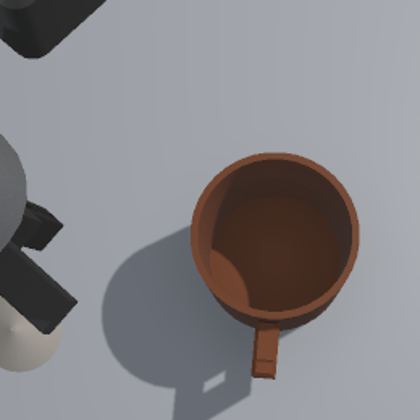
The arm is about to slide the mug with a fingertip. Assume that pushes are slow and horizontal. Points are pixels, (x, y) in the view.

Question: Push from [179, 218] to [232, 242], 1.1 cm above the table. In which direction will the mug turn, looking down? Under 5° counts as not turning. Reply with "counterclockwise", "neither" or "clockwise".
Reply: neither
